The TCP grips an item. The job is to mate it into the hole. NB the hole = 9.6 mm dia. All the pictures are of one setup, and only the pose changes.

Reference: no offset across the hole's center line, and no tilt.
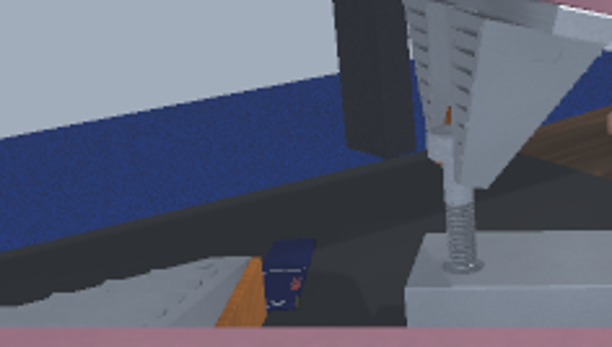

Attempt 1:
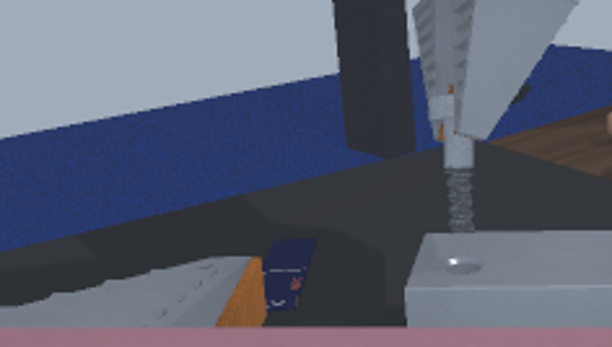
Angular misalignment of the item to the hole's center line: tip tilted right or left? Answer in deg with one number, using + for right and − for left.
-1
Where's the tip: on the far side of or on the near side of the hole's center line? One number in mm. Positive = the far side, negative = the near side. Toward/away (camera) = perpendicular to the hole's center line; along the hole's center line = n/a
0
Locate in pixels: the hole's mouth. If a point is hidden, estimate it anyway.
(463, 265)
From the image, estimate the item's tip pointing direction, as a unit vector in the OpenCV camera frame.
[0.04, 1.00, -0.05]
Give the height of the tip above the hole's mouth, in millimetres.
9
